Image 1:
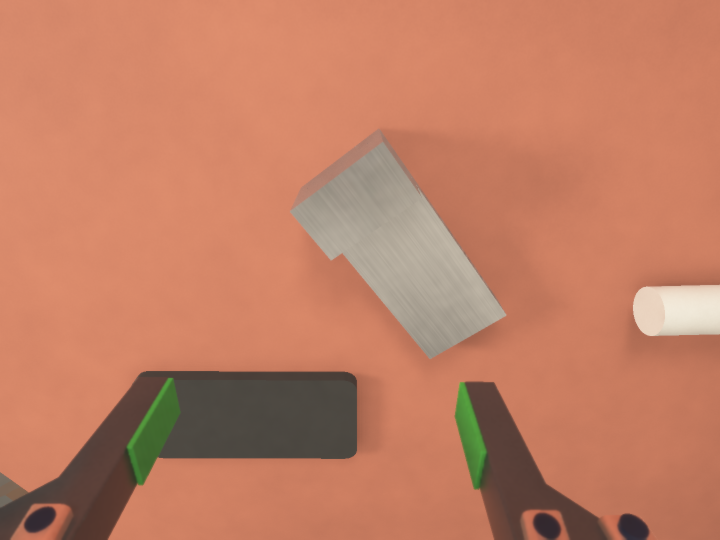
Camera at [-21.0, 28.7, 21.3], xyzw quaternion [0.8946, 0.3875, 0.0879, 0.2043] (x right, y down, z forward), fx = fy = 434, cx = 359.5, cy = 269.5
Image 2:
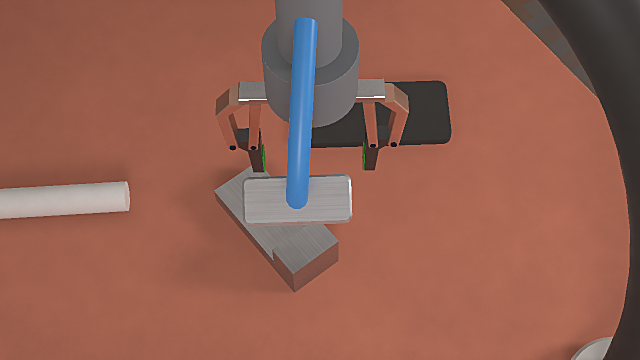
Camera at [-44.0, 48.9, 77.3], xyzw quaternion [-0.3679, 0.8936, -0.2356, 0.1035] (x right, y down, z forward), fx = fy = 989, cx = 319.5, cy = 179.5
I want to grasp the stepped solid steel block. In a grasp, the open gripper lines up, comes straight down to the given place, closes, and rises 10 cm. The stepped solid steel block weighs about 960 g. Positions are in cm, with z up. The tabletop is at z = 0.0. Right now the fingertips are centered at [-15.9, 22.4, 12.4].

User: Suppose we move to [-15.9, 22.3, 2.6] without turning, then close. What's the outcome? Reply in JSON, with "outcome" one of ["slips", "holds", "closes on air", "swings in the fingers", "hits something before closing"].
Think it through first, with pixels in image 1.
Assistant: Open fingertips: [255, 252] and [413, 254]
Their height above the table: 2.6 cm
Way in: clear.
The fingers overlap it by 1.3 cm from their tips.
They meet a corner or a slope.
That's too steep for friction to hold.
Answer: {"outcome": "slips"}
